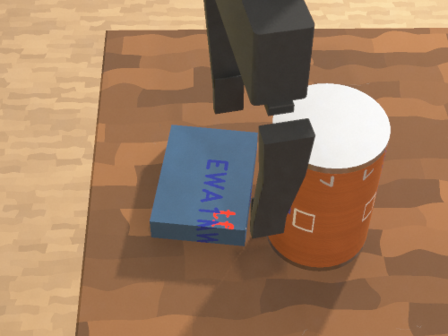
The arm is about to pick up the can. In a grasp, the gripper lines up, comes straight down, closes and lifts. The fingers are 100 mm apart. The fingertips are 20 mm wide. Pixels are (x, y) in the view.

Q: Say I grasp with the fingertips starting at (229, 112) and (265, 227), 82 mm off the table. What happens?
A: The fingers miss it, and close on air.
